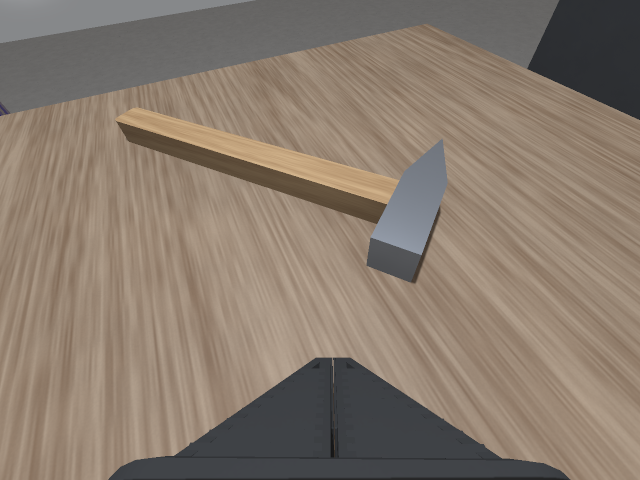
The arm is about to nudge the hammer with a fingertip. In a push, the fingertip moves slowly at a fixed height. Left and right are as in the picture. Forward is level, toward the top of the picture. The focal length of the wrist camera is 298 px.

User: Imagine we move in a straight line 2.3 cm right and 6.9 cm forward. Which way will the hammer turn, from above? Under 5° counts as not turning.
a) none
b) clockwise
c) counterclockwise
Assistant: a
